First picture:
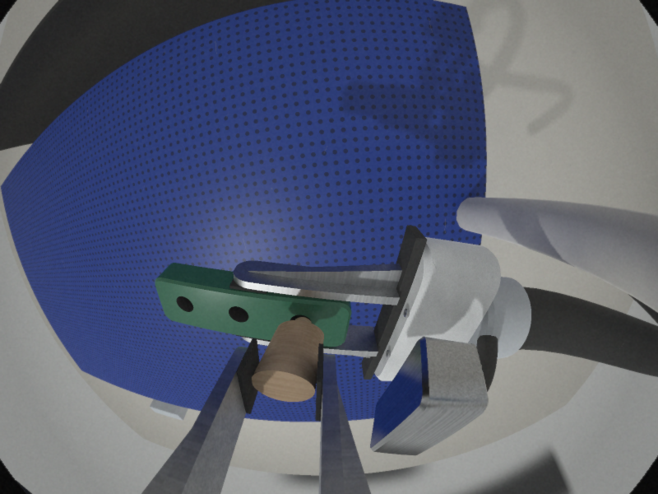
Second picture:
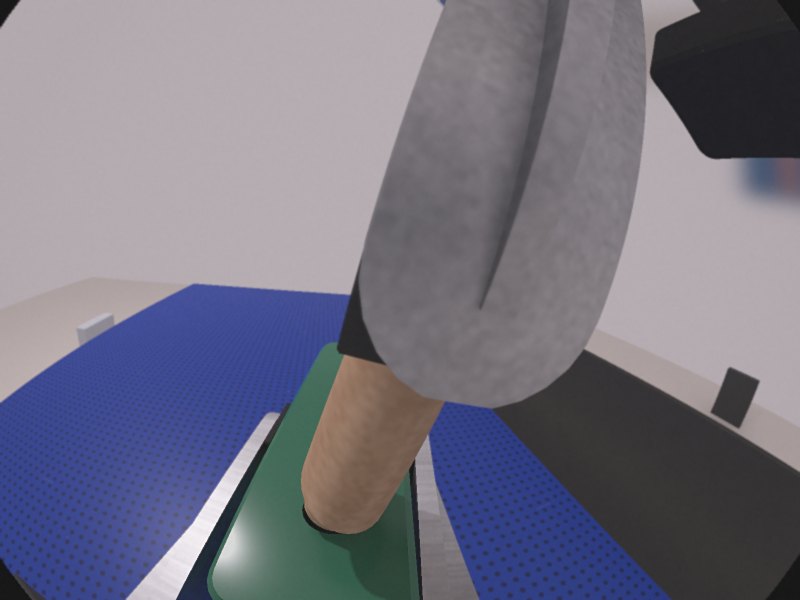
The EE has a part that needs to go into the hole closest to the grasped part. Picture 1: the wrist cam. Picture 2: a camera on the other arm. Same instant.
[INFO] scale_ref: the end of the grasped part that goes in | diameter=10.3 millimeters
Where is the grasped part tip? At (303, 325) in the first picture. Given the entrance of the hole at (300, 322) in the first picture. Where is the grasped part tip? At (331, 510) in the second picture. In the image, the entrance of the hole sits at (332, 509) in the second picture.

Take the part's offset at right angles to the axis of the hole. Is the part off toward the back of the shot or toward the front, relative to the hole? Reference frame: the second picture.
Toward the front
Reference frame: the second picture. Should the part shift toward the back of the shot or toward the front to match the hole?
Toward the back
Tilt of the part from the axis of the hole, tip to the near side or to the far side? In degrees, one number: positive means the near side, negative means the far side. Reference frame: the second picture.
0
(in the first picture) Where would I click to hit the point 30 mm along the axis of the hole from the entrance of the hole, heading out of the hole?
(294, 368)
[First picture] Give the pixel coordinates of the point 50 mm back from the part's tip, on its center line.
(282, 386)
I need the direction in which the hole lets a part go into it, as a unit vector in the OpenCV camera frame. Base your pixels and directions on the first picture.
[0.01, -0.43, 0.90]
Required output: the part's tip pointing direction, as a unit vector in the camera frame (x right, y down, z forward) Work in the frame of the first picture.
[0.05, -0.11, 0.99]
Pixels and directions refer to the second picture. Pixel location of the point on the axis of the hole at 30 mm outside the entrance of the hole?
(322, 378)
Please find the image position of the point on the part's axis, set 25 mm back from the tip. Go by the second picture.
(378, 408)
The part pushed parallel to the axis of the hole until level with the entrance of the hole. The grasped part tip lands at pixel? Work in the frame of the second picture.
(331, 515)
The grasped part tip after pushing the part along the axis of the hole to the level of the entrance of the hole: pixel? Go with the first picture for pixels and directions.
(303, 323)
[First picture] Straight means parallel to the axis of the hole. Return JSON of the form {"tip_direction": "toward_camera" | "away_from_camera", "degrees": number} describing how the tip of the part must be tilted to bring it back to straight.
{"tip_direction": "toward_camera", "degrees": 18}
